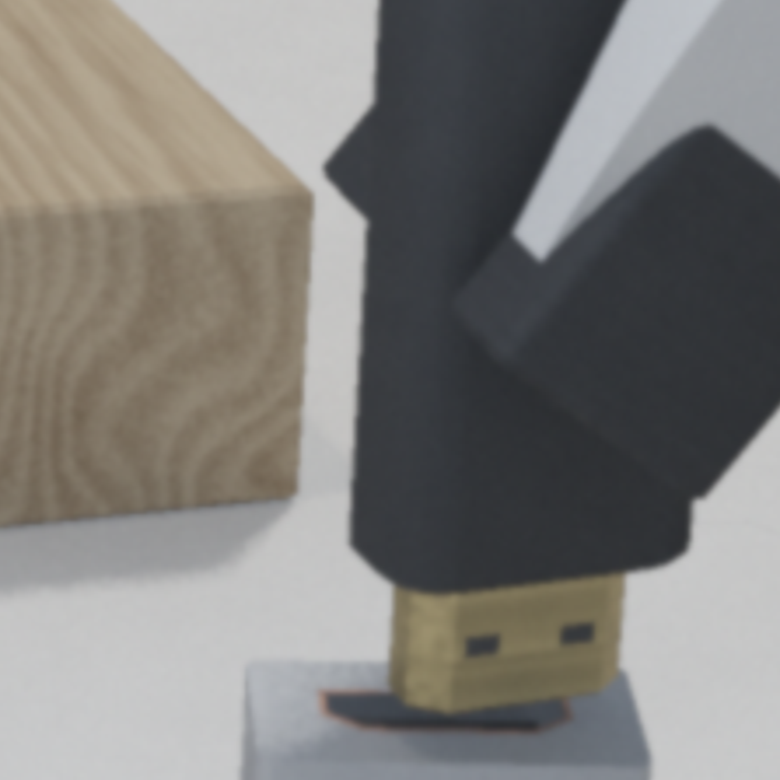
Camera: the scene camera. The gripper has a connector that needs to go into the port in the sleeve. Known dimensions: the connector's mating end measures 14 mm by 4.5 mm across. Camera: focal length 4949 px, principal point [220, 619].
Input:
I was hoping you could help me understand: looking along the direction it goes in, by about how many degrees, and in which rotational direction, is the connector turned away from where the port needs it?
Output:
18° counterclockwise
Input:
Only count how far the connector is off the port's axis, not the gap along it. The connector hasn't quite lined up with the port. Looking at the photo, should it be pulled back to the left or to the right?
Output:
It should be pulled back to the left.
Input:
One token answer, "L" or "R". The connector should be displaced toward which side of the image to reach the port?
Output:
L
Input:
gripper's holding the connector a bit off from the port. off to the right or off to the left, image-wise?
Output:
to the right
